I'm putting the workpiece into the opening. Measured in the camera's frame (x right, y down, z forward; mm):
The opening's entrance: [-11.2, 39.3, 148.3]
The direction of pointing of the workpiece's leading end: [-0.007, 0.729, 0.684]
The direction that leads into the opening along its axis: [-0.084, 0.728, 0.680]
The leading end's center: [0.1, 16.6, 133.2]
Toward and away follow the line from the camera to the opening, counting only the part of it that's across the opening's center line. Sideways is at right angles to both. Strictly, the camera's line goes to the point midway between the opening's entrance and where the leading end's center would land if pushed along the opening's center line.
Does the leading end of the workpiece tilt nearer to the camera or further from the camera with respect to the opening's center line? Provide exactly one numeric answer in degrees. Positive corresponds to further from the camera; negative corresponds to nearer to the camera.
0
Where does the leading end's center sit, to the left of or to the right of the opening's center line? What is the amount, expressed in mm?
Right, 8.8 mm
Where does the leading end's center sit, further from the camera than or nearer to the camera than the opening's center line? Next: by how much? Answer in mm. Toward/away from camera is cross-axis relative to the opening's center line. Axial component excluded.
Further, 5.0 mm
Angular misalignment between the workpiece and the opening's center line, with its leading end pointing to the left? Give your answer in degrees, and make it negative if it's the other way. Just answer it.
-4
